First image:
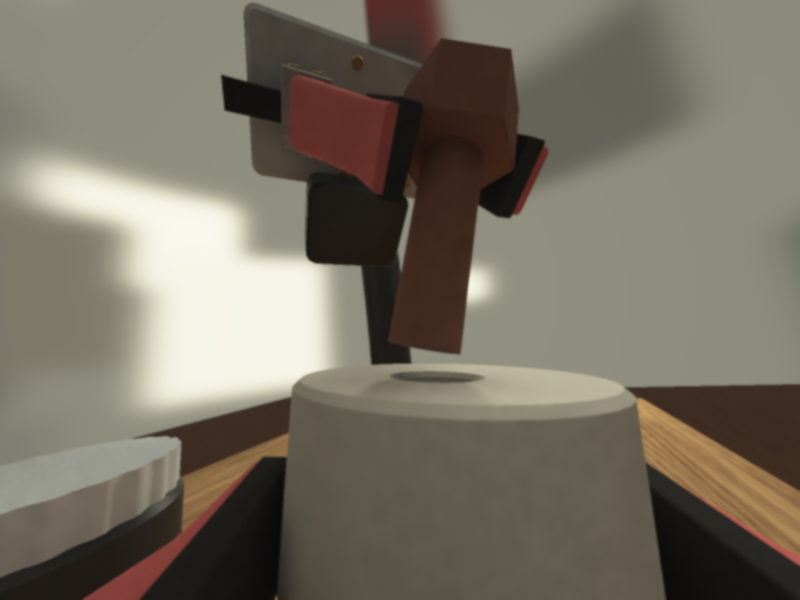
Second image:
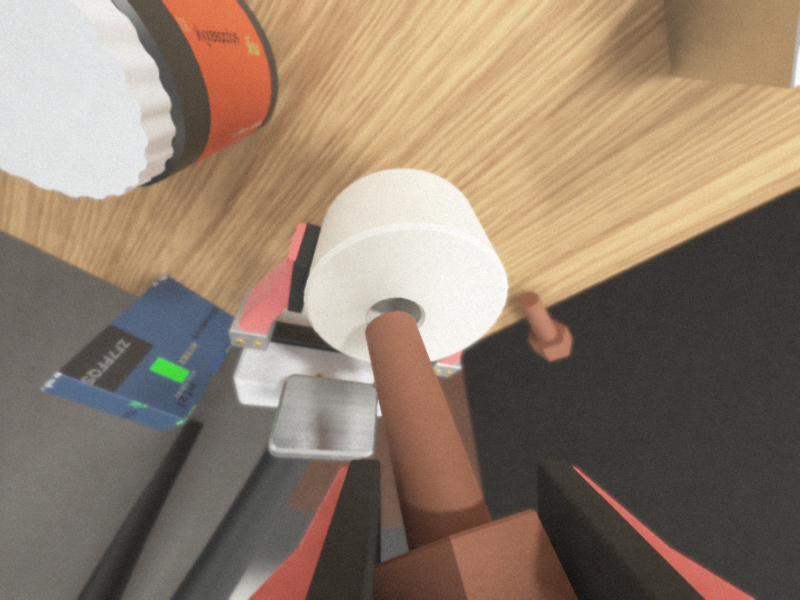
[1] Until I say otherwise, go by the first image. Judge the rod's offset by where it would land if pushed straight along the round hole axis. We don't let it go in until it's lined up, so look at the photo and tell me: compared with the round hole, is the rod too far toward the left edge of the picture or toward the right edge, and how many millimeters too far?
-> Toward the left edge, 2.6 mm

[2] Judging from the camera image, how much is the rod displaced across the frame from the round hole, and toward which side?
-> 2.6 mm toward the left

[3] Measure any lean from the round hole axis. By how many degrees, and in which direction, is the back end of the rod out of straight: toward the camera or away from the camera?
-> 5°, away from the camera

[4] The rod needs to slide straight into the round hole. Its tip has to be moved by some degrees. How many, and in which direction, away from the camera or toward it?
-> 5 degrees, away from the camera.

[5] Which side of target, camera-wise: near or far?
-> Far.

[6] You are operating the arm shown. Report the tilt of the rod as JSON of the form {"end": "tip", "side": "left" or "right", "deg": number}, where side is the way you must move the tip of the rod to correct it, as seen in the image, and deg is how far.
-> {"end": "tip", "side": "right", "deg": 9}

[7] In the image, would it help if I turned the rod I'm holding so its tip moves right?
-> Yes

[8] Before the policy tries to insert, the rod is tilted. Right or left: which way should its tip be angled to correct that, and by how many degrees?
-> Right, 9 degrees
